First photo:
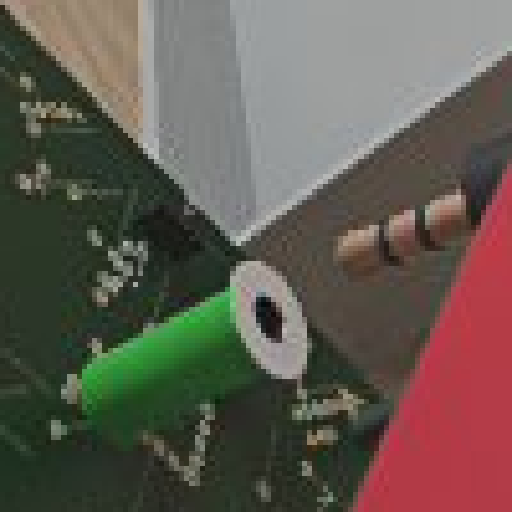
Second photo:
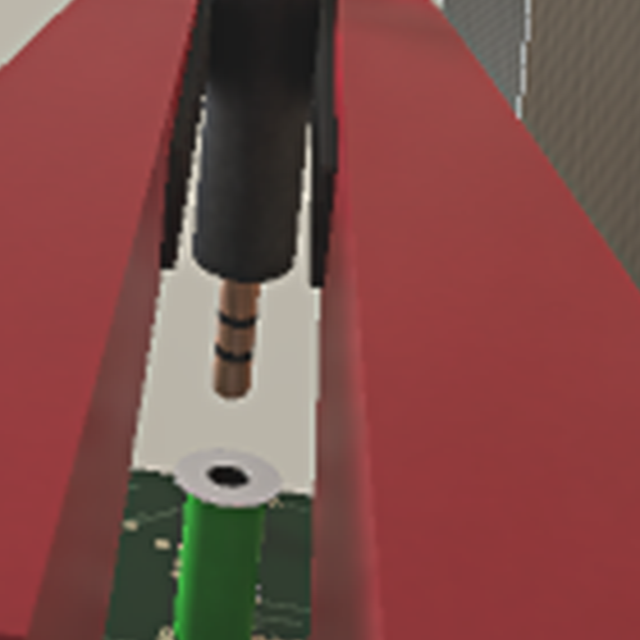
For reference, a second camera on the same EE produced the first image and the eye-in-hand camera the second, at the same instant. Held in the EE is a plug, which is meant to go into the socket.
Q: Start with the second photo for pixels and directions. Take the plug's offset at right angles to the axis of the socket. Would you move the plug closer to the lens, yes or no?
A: Yes

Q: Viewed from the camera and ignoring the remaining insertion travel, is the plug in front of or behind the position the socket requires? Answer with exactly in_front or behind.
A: behind

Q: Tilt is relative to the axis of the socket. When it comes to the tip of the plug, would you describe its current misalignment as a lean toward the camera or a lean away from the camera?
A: Away

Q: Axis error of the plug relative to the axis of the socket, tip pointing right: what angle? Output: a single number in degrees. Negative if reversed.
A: 0
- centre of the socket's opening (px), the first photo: (269, 318)
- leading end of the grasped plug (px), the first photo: (345, 261)
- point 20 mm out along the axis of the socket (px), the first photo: (488, 205)
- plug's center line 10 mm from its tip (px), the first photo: (452, 219)
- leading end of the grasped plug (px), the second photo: (230, 392)
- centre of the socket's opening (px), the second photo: (228, 477)
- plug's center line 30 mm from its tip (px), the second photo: (259, 88)
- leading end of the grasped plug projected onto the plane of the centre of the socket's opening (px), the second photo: (222, 468)
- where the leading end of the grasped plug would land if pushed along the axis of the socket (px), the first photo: (267, 302)
